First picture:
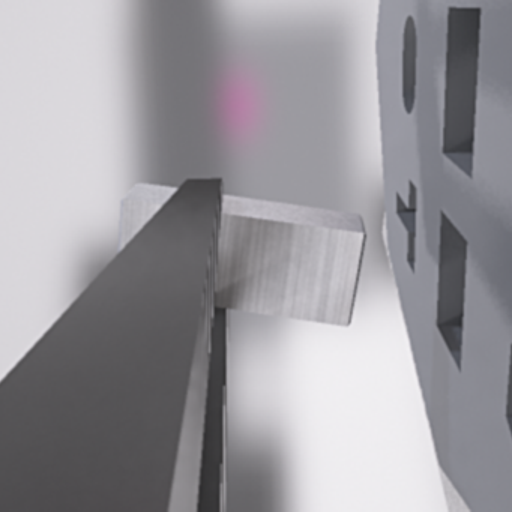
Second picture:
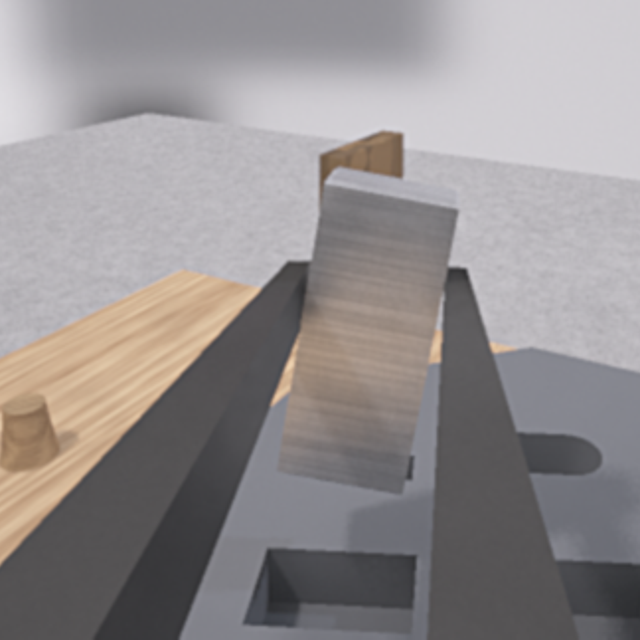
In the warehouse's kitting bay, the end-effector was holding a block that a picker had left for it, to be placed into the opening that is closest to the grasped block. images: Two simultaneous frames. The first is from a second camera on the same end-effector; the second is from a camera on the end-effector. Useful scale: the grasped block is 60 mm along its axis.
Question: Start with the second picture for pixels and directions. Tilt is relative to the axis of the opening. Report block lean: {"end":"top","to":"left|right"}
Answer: {"end":"top","to":"right"}
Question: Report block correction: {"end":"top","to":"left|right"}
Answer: {"end":"top","to":"left"}
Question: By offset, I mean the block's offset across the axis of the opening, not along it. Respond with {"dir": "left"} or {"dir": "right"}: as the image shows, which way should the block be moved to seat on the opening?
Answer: {"dir": "left"}
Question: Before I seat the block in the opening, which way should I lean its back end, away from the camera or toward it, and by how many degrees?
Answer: Toward the camera, by 2 degrees.
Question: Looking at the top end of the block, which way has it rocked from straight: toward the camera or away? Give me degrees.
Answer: Away from the camera, 2°
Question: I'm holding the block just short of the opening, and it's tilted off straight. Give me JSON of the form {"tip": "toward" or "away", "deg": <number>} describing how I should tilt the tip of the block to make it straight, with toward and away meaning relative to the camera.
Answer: {"tip": "away", "deg": 2}
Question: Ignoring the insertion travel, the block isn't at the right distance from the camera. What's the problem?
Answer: It's too far from the camera.
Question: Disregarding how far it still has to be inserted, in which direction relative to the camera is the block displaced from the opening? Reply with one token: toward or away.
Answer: away
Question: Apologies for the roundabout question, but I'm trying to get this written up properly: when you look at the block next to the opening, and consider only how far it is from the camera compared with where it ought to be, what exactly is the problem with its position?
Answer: It's too far from the camera
